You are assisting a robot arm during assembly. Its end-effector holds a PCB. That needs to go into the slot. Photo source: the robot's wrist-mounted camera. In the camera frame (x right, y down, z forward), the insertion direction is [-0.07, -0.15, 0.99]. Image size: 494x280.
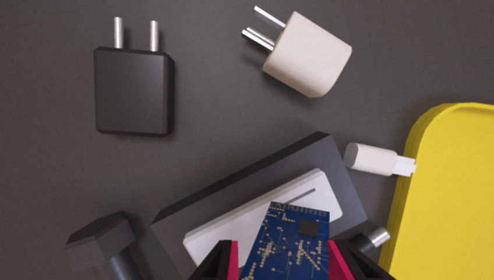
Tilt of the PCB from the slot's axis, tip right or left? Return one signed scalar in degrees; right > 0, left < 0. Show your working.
Tip at [299, 207]
30 mm back along its center line: [287, 259]
If it were straight, that would be at [326, 247]
The difference has a component of 34.6 px left
At about 2.84 px/mm, that's 34.6 / 2.84 = 12.2 mm
Its tail end leans asin(12.2 / 30) = 24° that way, so its tip points right
Answer: 24

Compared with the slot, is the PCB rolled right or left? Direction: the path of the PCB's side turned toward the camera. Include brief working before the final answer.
Across its tip, its midline runs from [271, 202] to [329, 212]
Matched to the slot, that would run from [274, 212] to [327, 201]
So it's rolled about 26° right
Answer: Right

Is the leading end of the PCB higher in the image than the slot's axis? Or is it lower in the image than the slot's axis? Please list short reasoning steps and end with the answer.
Tip at [299, 207], slot at [293, 200]
Gap along the axis ≈ 17.2 mm
Pushed straight in, it lands at [289, 193]
Its miss has a component of 7.1 px up in the image
Scale that way ≈ 1.71 px/mm
Offset = 7.1 / 1.71 = 4.2 mm
Answer: Higher

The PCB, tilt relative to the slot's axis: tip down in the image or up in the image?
Up
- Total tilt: 27 degrees
